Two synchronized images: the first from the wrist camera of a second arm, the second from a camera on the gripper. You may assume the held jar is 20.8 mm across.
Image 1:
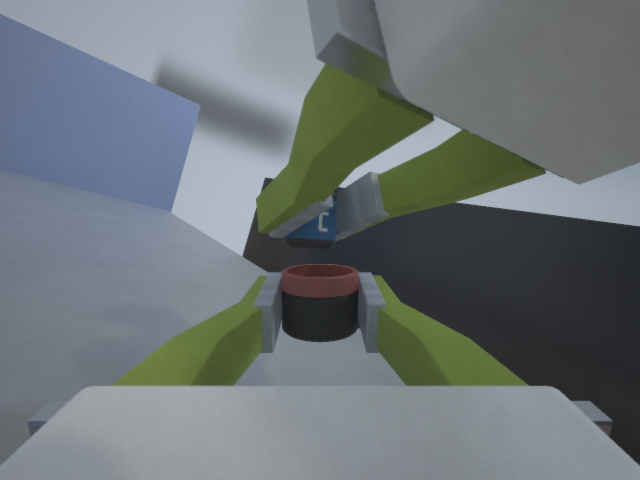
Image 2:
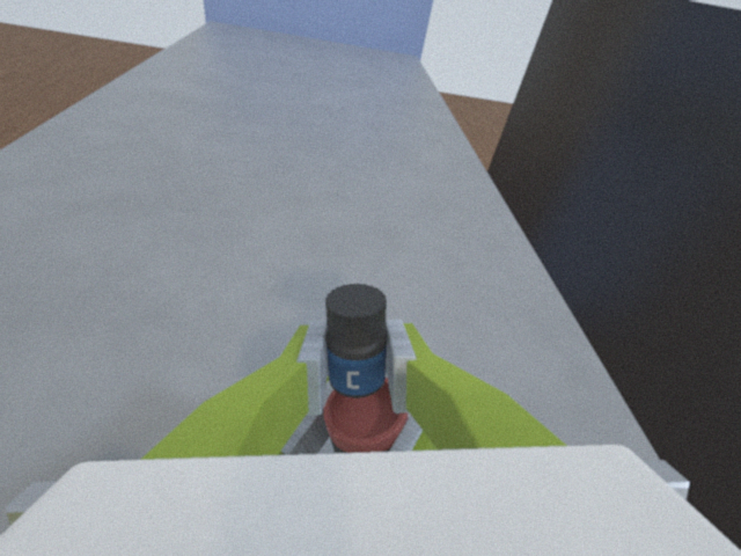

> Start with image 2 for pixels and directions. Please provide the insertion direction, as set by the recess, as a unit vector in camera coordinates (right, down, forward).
[0.11, 0.82, 0.56]
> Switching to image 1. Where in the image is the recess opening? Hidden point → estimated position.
(319, 270)
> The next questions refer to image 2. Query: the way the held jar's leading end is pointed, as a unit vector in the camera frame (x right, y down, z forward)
[-0.01, 0.86, 0.51]
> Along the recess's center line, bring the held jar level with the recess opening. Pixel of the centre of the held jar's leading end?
(360, 395)
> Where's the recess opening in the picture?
(365, 405)
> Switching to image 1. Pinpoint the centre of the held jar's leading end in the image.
(309, 248)
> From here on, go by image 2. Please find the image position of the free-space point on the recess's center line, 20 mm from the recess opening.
(357, 368)
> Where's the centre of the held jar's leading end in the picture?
(357, 380)
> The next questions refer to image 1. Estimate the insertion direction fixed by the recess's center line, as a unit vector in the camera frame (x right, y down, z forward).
[0.00, 1.00, 0.10]
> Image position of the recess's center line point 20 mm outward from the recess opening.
(319, 220)
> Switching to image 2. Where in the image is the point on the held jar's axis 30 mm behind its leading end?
(356, 313)
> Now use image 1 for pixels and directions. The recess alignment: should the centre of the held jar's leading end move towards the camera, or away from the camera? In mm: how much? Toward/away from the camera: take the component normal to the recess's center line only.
Towards, 3.0 mm
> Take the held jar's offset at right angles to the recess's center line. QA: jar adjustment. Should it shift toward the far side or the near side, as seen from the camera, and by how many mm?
Near side, 3.0 mm
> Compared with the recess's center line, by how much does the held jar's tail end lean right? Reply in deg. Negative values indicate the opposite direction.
3.6
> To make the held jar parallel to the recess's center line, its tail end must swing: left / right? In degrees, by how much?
Left, 3.6 degrees
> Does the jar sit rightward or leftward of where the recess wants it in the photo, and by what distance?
Leftward, 4.2 mm
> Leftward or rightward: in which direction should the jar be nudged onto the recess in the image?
Rightward
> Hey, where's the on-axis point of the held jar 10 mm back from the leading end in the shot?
(311, 223)
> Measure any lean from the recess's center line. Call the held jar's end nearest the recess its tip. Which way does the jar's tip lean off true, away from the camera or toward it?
Toward
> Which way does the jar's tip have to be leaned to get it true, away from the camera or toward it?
Away
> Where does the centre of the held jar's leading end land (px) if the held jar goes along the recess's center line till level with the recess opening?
(309, 268)
